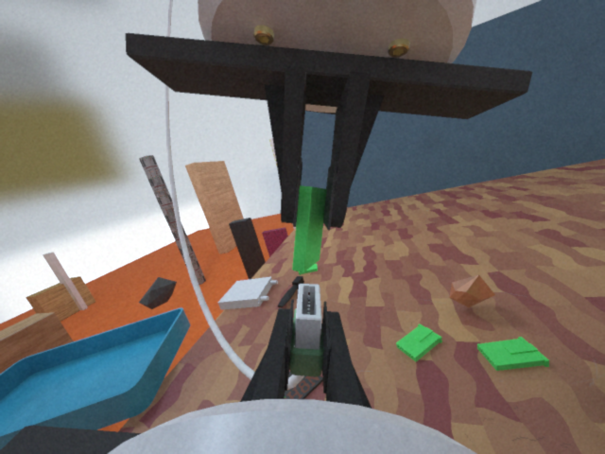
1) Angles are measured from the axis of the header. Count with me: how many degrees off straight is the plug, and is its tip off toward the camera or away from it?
7 degrees, toward the camera.
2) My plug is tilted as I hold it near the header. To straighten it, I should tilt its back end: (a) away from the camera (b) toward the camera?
b
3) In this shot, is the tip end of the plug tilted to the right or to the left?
It's tilted to the left.
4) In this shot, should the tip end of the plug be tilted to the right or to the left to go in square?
It should be tilted to the right.
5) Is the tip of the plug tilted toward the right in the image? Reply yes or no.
no
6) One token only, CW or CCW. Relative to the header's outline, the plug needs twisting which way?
CCW
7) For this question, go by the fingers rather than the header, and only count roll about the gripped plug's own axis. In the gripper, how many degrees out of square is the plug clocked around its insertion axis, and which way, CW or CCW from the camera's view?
23° CW
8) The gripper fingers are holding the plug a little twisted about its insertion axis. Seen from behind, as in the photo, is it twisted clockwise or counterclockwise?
Clockwise
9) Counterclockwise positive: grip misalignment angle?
-23°
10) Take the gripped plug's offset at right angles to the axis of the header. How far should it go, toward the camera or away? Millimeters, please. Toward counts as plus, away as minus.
+4.1 mm
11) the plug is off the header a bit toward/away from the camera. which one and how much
away, 4.1 mm
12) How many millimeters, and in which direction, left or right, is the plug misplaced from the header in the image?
1.5 mm, left
